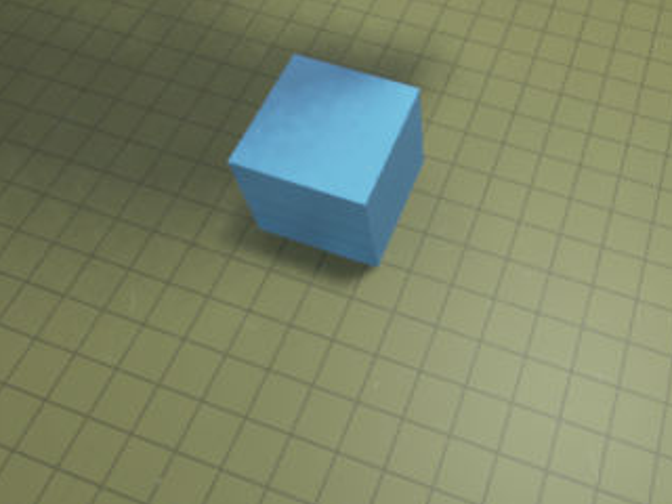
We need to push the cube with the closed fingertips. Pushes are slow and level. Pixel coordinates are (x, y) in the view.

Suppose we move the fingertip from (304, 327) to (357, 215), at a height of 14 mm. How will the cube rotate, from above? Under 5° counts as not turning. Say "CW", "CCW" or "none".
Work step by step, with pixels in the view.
In the view, it goes mostly up.
The center of mass is at (336, 161). Projected to the push's height, it's at (340, 176).
The push's line passes right of the center of mass.
Pushing up, right of the center of mass, turns it counterclockwise.
Answer: CCW
